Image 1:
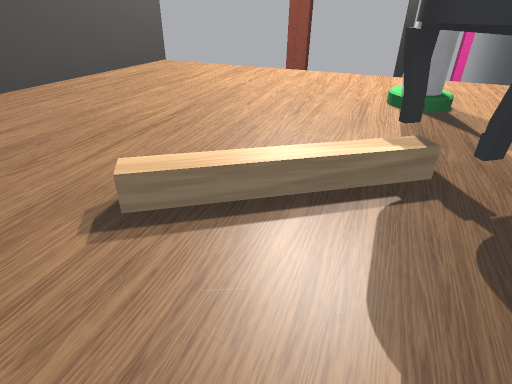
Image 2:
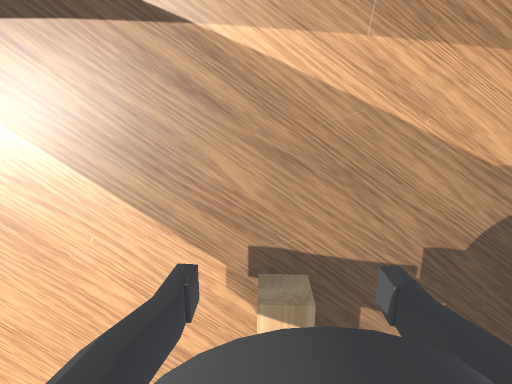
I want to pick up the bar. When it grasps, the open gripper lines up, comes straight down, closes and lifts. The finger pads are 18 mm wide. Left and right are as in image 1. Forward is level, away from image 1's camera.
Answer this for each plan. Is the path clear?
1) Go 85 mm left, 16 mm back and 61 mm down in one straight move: No
